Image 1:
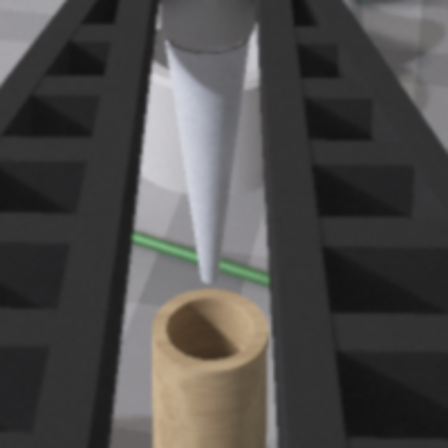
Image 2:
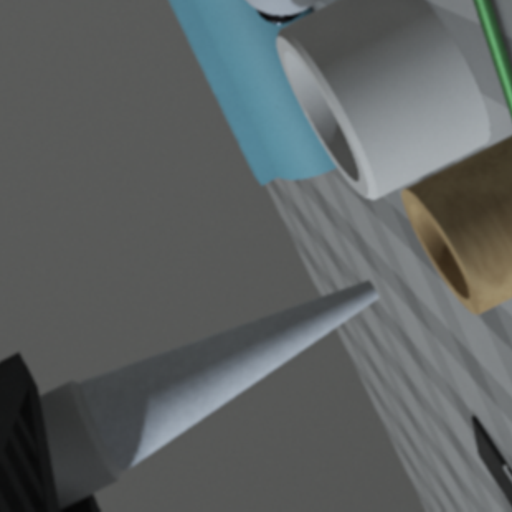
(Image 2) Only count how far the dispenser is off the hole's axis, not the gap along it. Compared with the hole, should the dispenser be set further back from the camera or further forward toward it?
Further back
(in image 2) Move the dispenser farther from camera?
Yes
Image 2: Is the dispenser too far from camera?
No
